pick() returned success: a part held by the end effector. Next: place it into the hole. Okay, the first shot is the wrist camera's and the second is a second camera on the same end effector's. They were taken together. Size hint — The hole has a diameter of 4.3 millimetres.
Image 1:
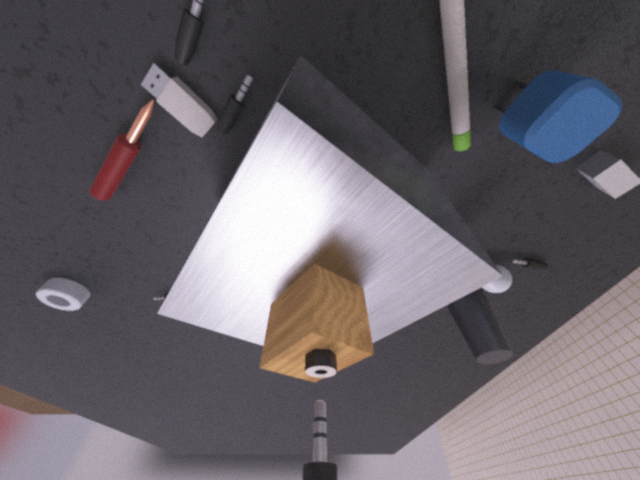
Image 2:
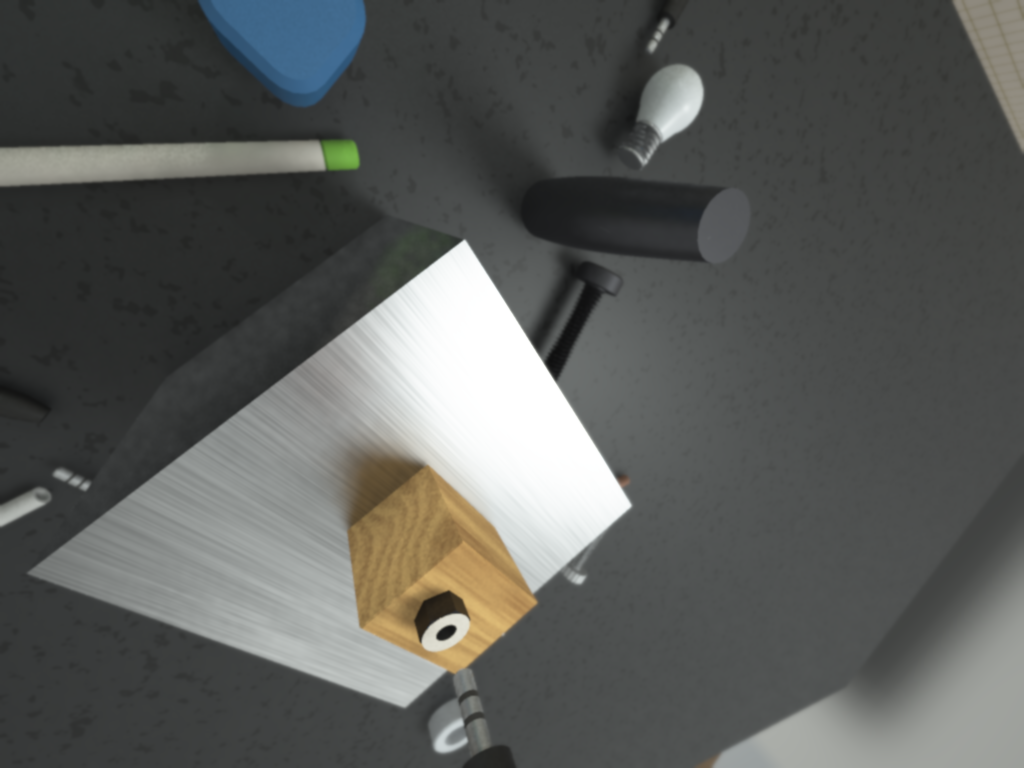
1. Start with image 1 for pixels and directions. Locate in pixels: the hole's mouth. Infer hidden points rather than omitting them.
(321, 371)
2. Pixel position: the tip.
(320, 401)
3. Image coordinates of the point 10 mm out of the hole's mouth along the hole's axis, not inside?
(321, 409)
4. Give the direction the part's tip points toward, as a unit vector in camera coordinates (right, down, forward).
[0.00, -0.61, 0.79]
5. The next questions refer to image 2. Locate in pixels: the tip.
(461, 672)
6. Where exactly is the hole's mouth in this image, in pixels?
(446, 632)
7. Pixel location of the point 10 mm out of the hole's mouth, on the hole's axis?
(462, 684)
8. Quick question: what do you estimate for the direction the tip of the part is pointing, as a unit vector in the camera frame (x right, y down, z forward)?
[-0.36, -0.37, 0.86]
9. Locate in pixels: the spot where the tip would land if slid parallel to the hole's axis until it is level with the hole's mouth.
(449, 633)
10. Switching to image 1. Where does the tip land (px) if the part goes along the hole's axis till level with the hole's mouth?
(320, 372)
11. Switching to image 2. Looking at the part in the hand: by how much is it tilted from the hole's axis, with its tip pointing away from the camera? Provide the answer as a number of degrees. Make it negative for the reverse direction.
2
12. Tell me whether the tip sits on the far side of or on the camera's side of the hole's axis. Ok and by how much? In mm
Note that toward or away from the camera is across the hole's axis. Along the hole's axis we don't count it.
far side, 0.6 mm
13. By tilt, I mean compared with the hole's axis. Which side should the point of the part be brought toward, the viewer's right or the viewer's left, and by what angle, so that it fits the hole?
The viewer's left, 4°
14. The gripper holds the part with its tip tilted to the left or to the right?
The tip is tilted to the right.
